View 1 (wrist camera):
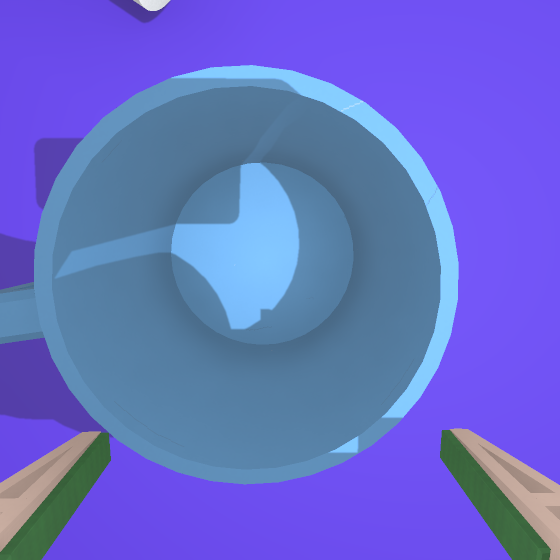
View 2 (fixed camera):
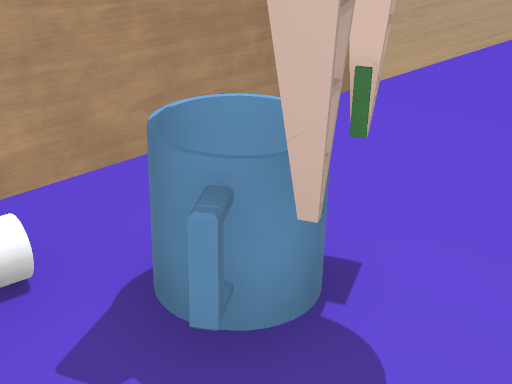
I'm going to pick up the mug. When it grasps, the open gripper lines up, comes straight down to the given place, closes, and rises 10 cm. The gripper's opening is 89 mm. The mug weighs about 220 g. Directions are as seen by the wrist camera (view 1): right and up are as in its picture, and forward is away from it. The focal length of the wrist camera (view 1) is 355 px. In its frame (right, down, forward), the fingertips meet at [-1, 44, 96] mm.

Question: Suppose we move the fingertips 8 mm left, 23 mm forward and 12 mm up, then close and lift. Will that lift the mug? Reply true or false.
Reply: false

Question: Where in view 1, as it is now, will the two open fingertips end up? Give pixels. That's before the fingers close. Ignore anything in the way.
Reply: [119, 379] and [385, 377]

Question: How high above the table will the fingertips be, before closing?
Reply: 41 mm

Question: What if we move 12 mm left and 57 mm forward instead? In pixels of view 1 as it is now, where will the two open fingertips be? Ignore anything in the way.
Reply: [144, 383] and [351, 382]

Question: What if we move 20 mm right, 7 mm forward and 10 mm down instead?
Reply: [190, 469] and [496, 466]

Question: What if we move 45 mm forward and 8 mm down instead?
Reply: [164, 413] and [389, 411]
